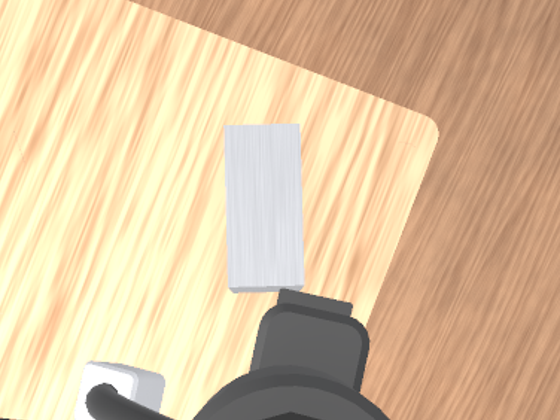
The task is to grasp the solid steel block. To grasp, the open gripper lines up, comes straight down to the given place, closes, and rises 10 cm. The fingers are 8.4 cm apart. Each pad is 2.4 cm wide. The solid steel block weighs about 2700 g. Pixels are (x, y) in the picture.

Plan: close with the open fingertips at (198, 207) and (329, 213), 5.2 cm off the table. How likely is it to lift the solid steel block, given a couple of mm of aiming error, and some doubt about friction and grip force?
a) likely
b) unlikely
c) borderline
c
